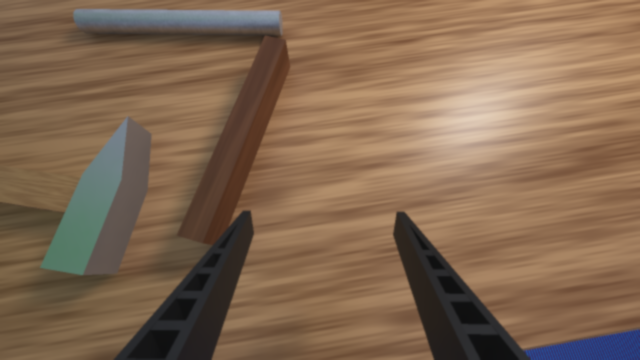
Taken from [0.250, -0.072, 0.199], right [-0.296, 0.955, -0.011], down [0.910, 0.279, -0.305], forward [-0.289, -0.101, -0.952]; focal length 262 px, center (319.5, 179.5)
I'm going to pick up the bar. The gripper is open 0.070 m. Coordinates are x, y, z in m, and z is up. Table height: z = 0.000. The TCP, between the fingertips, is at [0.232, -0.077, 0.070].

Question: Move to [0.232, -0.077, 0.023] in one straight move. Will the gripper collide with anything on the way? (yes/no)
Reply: no
